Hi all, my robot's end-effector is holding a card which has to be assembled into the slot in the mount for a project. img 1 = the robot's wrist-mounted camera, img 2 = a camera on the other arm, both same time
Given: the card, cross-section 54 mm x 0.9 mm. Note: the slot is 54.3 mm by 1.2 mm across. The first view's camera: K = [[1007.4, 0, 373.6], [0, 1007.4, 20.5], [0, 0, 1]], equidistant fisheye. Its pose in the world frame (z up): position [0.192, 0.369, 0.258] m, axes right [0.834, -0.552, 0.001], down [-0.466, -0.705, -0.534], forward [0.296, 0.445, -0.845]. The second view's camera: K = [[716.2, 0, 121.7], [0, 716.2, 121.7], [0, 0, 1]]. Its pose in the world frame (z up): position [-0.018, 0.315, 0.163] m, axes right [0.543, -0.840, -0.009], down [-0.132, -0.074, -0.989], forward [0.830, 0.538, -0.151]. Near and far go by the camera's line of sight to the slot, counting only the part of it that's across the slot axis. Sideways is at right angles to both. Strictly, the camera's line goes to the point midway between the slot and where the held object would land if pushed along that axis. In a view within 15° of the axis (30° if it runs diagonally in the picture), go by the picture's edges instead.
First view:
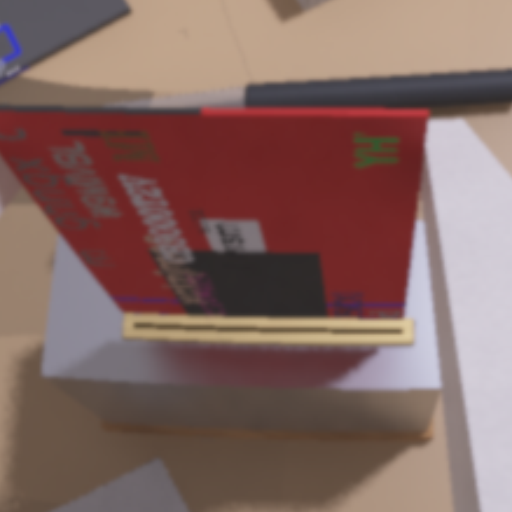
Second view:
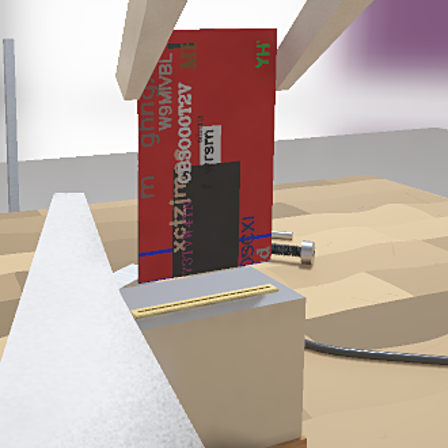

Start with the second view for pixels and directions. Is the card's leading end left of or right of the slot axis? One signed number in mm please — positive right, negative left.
0.1
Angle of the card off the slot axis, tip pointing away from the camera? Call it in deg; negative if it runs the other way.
0
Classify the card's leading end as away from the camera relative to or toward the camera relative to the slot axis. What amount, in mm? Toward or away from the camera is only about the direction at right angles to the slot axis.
away, 0.1 mm
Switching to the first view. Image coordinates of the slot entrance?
[266, 329]
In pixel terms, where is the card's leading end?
[261, 316]
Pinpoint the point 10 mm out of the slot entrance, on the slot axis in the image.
[261, 316]
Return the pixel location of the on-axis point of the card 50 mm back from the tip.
[228, 224]
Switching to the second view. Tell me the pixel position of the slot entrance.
[206, 298]
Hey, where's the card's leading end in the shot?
[207, 271]
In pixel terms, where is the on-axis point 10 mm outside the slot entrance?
[206, 272]
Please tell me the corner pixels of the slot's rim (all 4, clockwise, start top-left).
[140, 310], [266, 286], [268, 287], [141, 312]
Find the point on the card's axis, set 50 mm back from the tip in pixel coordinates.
[208, 133]
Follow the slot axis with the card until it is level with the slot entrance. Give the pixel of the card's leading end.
[206, 298]
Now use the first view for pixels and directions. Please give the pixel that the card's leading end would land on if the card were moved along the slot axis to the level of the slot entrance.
[266, 329]
